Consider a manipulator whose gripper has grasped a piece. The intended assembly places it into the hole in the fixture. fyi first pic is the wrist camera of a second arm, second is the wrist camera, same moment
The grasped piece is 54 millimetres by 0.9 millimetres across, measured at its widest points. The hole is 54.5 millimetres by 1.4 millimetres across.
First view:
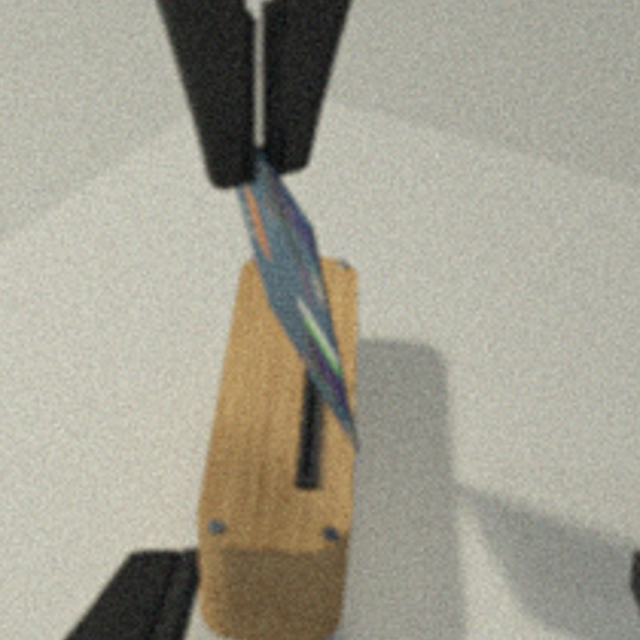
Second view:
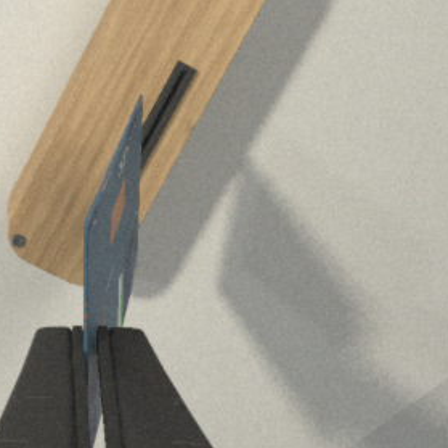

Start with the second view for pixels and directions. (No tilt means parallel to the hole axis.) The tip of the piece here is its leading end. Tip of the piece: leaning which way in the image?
Right
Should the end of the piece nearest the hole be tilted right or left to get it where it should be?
left
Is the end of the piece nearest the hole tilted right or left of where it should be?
right
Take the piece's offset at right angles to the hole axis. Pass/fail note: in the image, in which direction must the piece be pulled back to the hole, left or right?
Right
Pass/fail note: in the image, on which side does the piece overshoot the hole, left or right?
Left
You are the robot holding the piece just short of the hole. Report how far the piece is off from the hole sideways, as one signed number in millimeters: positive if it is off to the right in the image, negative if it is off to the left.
-4.5 mm
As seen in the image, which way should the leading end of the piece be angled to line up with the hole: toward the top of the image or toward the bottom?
bottom
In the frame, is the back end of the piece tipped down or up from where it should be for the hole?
down
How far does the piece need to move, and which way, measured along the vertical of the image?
7.6 mm toward the top
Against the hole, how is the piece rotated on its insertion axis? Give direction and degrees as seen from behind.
Anticlockwise 28°
